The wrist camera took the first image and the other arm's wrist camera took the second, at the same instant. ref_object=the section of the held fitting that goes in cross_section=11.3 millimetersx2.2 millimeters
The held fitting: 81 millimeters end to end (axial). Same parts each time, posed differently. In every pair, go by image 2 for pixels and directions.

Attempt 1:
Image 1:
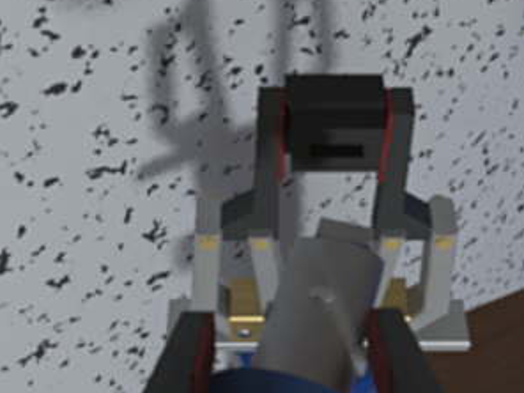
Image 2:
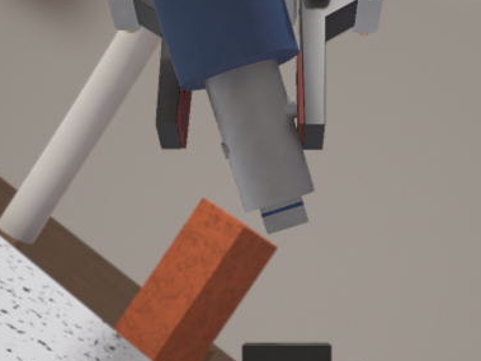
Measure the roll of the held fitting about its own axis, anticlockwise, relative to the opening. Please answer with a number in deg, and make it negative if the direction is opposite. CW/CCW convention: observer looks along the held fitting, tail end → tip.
0
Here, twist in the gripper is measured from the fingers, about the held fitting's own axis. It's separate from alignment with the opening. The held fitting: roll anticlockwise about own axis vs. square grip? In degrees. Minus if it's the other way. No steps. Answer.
1
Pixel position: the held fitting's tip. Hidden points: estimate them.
[288, 228]
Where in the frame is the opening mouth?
[286, 344]
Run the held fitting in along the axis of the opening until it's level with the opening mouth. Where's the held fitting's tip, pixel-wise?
[288, 343]

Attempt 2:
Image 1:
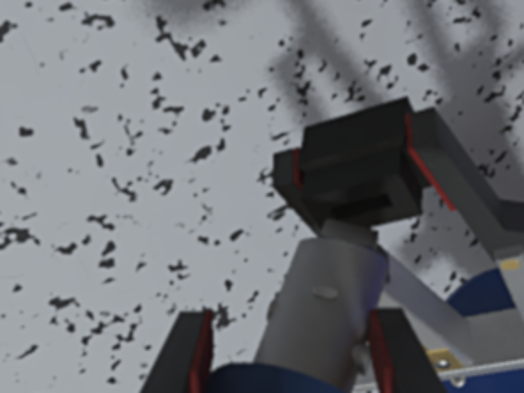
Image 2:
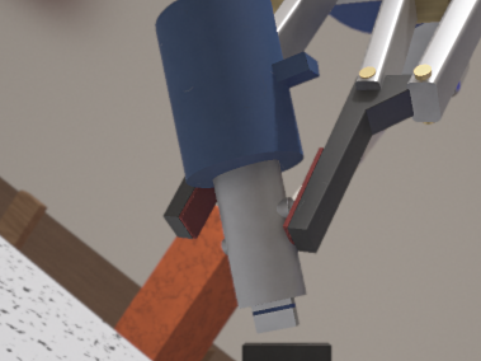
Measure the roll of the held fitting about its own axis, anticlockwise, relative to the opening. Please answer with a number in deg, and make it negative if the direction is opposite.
-26
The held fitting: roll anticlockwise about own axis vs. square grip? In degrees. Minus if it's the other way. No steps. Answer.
2
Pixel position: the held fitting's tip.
[278, 329]
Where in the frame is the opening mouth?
[286, 344]
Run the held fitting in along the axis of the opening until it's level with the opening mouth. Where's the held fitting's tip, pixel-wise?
[278, 344]

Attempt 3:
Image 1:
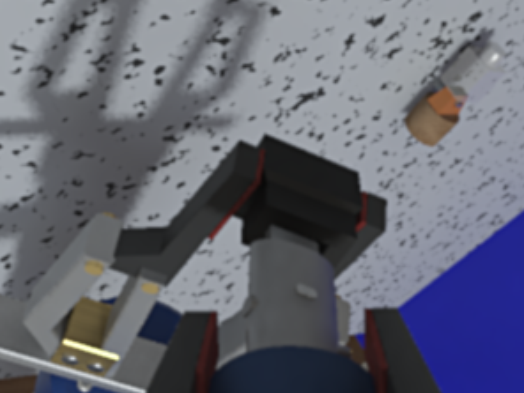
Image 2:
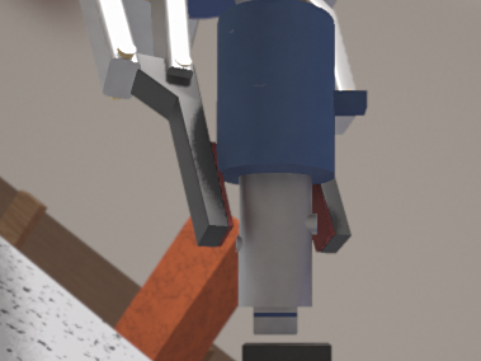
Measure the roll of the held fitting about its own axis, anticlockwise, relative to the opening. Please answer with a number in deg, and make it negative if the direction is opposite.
-1
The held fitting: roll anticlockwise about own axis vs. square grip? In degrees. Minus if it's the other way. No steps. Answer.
-30
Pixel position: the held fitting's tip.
[275, 334]
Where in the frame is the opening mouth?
[286, 344]
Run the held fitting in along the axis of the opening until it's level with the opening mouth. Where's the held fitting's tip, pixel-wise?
[275, 343]

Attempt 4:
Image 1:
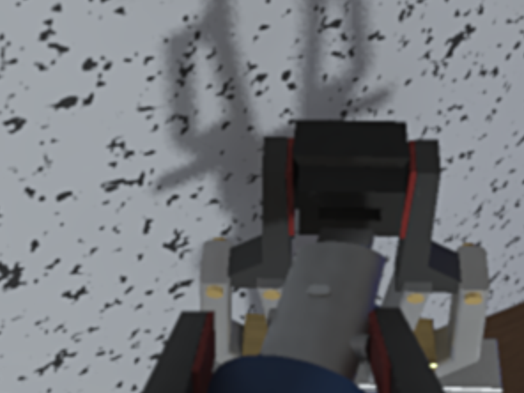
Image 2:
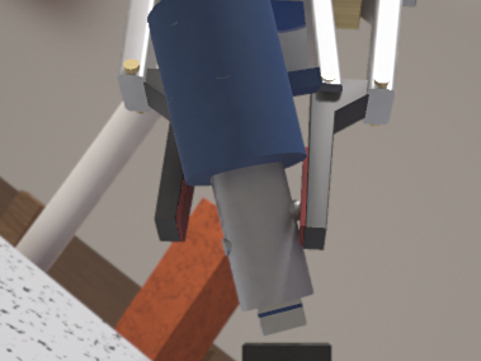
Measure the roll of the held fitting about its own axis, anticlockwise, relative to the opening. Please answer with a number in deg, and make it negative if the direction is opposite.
13
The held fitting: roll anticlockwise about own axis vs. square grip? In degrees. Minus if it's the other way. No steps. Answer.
14
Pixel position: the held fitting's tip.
[285, 330]
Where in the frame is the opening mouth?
[286, 344]
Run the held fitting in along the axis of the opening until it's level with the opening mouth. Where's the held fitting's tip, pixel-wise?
[285, 344]

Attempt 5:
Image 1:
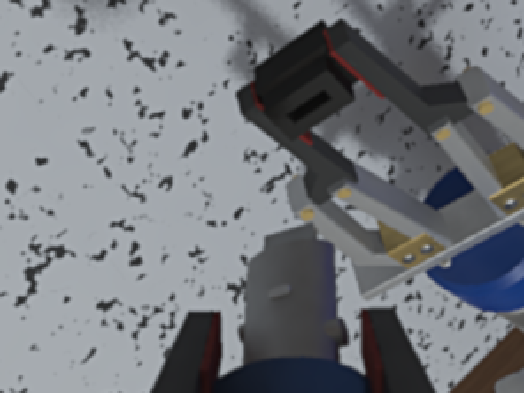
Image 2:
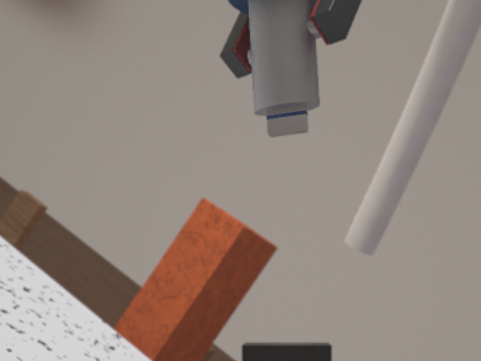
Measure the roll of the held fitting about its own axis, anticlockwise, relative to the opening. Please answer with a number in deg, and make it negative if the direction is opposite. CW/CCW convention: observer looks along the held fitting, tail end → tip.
-15
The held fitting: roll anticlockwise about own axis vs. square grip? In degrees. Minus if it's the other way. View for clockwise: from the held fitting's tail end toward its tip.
23
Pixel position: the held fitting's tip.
[288, 134]
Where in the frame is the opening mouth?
[286, 344]
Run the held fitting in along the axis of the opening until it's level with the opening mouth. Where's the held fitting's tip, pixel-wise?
[288, 341]
